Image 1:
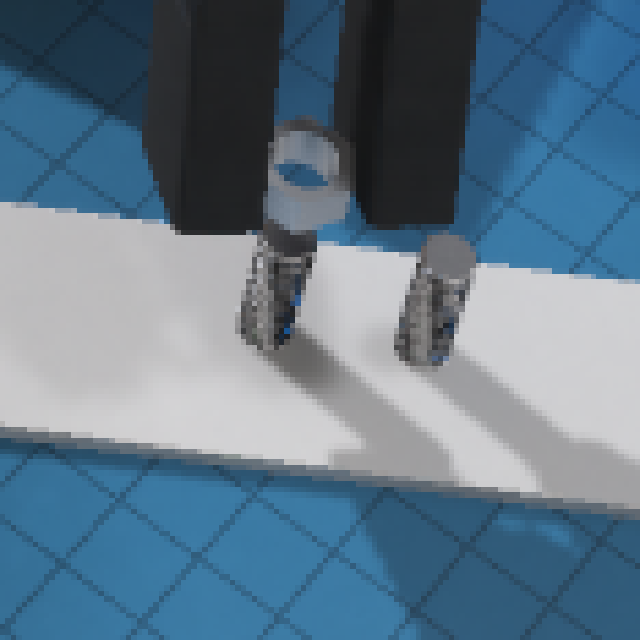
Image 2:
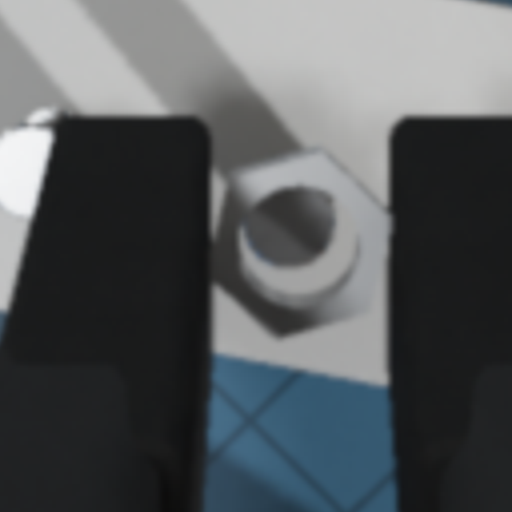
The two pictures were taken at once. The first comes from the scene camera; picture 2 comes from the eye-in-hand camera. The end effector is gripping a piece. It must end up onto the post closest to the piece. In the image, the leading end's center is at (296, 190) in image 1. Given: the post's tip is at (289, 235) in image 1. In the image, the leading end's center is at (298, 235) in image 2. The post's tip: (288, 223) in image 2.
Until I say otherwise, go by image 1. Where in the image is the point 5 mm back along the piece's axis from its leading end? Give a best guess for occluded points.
(305, 160)
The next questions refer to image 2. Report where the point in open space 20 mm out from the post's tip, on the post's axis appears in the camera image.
(287, 266)
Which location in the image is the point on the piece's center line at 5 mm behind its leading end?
(298, 246)
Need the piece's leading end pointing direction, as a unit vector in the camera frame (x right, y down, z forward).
[0.00, -0.01, 1.00]
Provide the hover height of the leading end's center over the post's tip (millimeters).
8 mm
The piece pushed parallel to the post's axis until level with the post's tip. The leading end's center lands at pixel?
(298, 220)
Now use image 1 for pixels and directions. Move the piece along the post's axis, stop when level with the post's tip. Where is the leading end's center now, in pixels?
(284, 237)
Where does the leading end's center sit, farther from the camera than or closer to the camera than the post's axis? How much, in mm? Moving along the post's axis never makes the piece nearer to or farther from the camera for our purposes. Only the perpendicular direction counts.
0 mm
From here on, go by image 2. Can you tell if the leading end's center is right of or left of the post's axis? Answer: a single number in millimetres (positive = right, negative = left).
1
